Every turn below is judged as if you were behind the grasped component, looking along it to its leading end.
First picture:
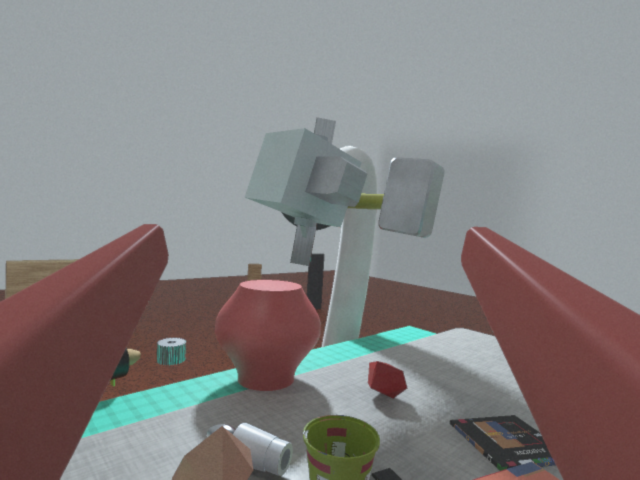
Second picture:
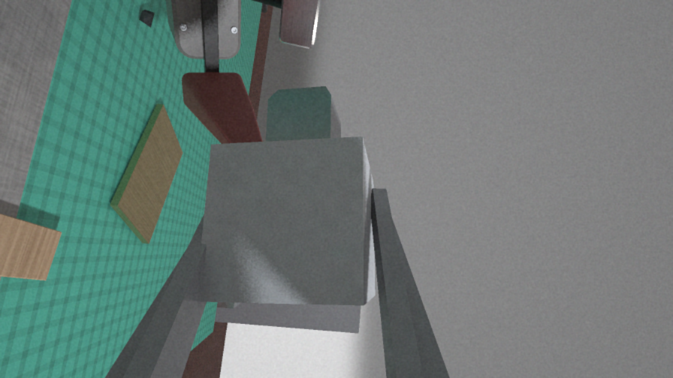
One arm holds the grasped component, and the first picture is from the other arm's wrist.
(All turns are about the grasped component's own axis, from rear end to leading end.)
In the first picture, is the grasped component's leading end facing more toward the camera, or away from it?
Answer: Toward
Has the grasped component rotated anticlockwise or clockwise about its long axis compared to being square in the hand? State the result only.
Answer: Anticlockwise
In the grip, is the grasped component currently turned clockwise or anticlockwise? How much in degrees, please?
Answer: 9.3° anticlockwise
